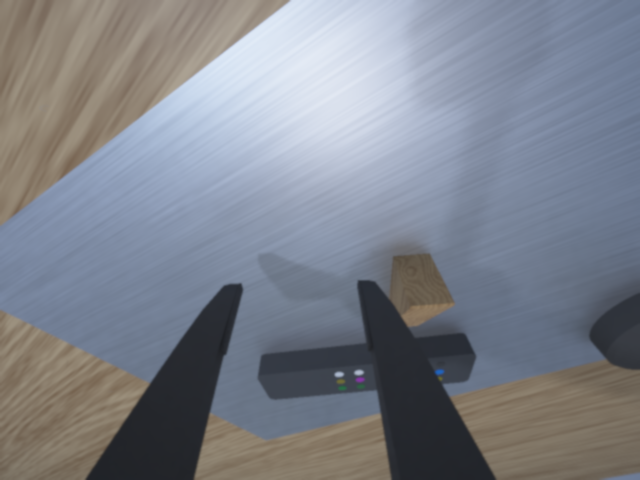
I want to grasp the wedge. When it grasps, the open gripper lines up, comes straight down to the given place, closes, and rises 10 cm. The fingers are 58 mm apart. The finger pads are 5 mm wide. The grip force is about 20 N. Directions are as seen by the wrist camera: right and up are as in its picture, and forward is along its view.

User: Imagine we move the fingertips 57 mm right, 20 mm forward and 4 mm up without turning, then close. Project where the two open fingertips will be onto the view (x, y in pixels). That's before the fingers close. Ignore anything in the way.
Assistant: [351, 273] and [450, 270]

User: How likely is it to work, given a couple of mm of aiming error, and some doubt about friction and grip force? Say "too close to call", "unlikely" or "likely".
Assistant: too close to call

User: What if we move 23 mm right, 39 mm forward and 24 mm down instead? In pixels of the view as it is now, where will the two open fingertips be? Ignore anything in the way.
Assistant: [295, 312] and [385, 310]

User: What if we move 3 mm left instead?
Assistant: [236, 286] and [350, 283]
